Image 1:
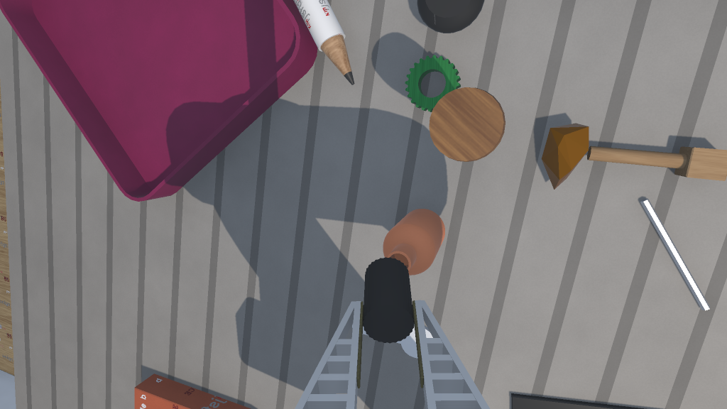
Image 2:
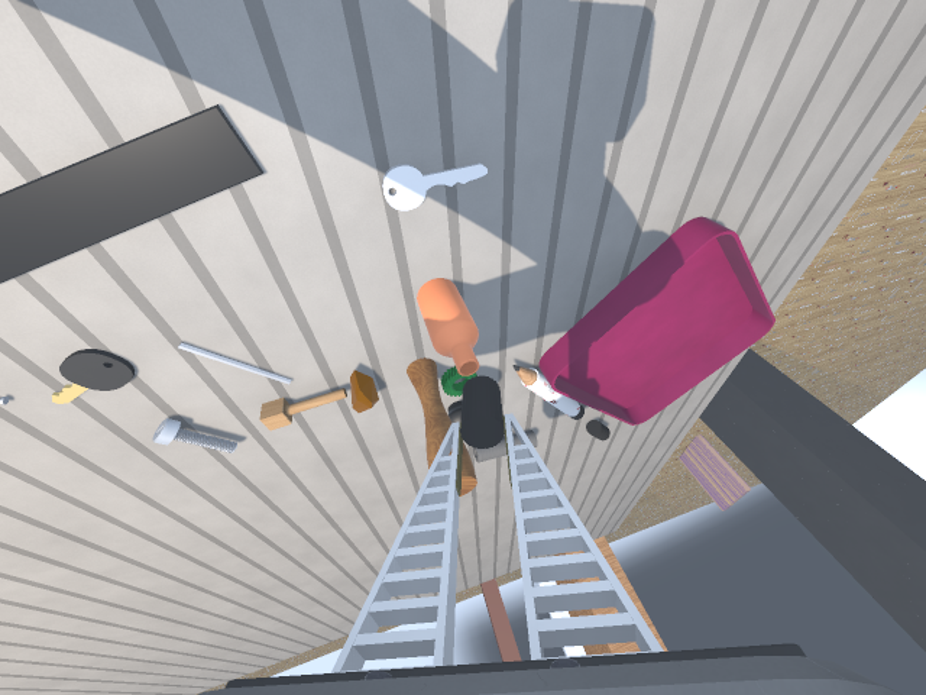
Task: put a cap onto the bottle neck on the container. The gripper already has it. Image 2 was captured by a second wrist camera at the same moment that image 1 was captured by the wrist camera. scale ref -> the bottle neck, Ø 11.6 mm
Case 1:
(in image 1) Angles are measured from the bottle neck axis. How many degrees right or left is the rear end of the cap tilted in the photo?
15° right.
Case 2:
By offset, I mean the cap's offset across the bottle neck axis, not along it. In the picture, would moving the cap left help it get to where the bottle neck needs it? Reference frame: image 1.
No
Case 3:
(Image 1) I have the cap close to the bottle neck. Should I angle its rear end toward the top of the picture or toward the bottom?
Top
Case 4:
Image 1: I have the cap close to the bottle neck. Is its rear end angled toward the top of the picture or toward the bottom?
Bottom
